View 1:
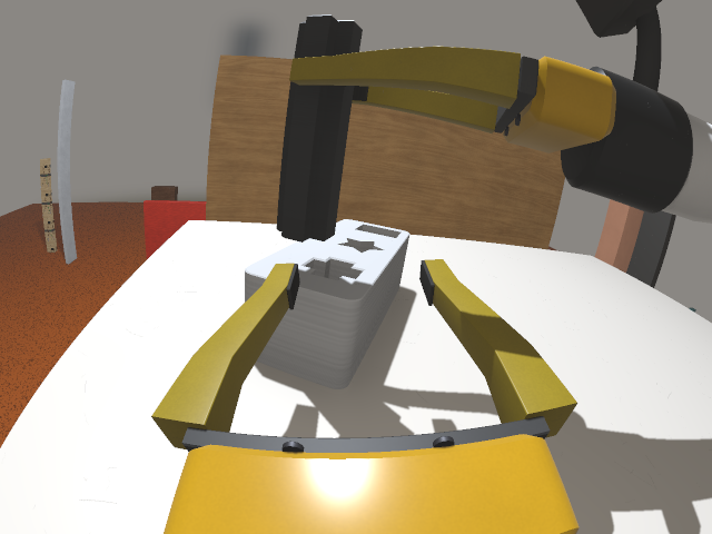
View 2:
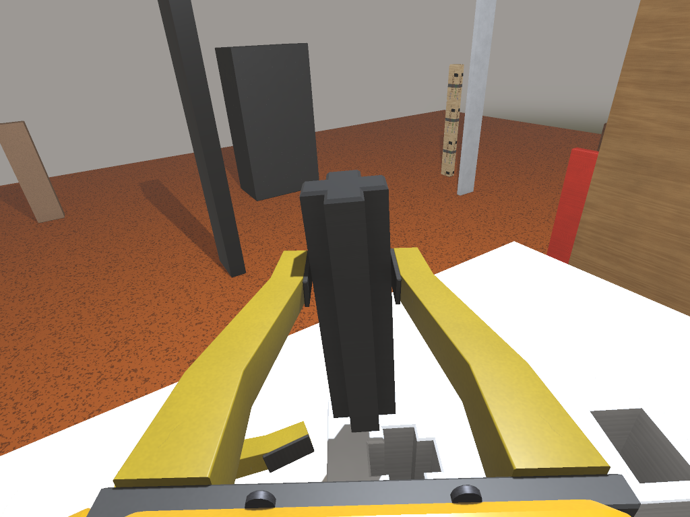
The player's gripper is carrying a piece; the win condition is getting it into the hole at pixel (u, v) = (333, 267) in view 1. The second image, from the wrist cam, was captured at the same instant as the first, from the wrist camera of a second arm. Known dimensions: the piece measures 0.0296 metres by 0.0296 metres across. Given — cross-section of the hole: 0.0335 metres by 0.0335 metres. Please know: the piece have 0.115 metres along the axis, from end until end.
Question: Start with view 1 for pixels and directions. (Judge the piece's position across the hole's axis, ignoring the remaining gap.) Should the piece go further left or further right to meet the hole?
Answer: right

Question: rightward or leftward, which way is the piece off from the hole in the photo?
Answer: leftward

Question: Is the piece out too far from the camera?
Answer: No

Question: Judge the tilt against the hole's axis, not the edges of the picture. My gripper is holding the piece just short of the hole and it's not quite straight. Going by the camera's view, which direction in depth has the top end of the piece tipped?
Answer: Toward the camera
